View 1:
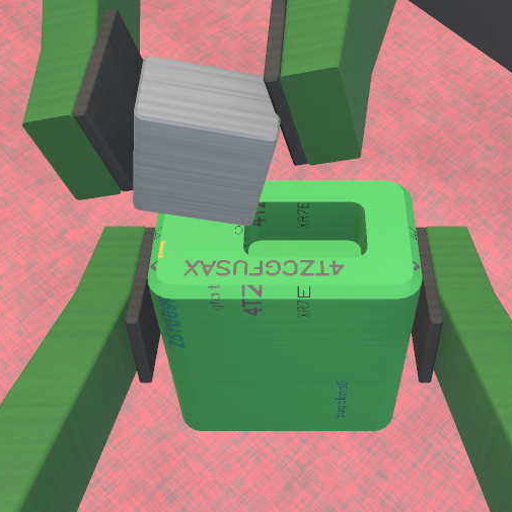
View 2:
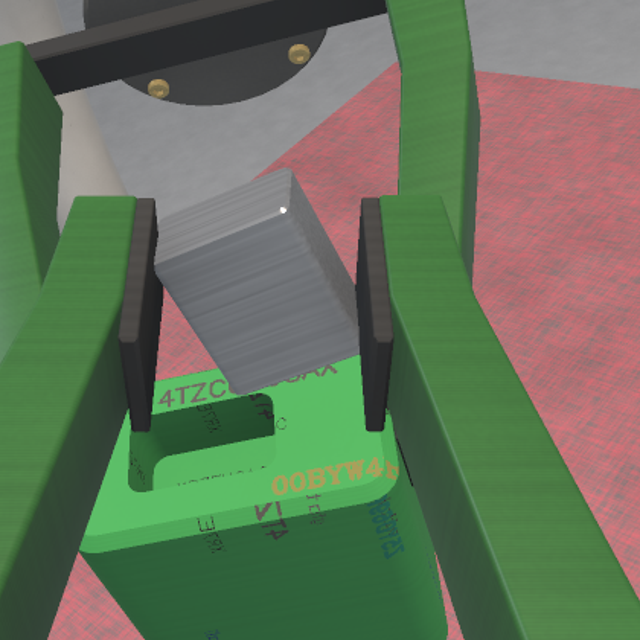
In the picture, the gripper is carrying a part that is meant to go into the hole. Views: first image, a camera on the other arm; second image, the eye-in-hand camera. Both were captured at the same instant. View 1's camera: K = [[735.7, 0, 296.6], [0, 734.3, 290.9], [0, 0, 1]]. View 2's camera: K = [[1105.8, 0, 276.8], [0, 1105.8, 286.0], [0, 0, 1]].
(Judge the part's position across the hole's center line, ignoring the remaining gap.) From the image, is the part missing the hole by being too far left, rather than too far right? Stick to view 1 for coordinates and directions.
Yes

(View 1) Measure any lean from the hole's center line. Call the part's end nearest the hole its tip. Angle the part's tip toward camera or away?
toward

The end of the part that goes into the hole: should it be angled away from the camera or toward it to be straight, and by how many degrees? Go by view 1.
Toward the camera, 13.5°

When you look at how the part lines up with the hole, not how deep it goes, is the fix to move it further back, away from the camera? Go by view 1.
Yes

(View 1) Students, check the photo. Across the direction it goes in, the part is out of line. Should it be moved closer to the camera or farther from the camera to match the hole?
Farther

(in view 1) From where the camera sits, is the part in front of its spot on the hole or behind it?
in front

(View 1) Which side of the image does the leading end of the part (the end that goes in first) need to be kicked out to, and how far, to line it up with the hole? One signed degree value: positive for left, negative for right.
-10.7°

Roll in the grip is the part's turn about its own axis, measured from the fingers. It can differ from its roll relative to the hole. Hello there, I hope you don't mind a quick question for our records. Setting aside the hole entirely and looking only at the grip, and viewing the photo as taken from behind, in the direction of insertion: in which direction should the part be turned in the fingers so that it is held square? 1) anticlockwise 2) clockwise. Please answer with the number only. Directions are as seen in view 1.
1

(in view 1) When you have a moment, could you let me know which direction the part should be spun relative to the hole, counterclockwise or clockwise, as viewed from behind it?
Counterclockwise
